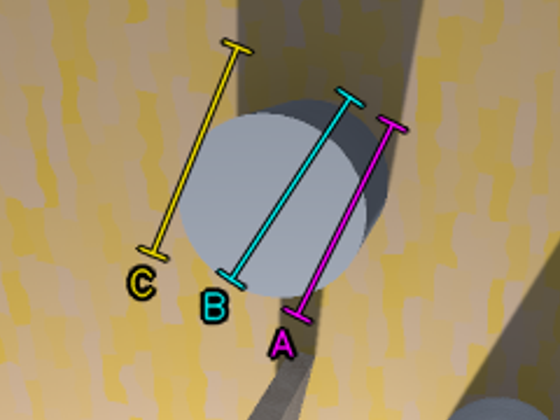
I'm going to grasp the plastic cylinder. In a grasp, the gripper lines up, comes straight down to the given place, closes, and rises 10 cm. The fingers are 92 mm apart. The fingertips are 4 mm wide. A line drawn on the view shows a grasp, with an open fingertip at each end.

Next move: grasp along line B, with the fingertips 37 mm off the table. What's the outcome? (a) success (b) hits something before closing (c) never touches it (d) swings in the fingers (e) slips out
a
